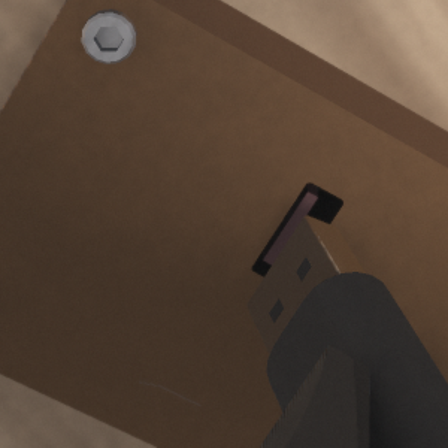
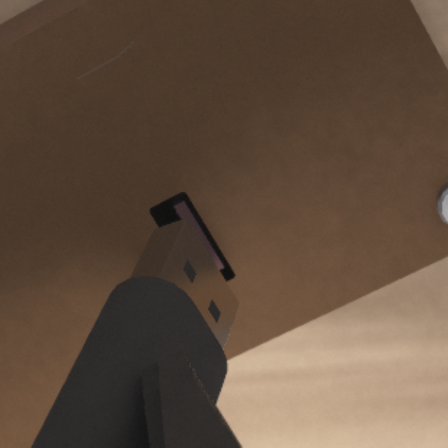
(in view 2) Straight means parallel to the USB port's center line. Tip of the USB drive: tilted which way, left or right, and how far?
15° to the right

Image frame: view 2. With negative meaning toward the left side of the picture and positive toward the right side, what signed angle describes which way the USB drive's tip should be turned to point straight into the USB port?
-15°

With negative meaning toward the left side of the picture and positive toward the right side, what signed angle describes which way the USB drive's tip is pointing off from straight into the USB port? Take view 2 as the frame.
+15°

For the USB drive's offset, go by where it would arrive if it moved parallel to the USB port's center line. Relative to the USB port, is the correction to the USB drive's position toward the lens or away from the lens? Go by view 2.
Away from the lens

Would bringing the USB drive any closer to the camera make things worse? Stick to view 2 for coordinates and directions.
Yes

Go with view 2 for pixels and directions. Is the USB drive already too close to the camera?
Yes

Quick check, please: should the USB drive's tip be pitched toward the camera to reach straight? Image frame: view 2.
No

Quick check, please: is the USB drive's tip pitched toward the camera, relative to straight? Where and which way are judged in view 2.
Yes
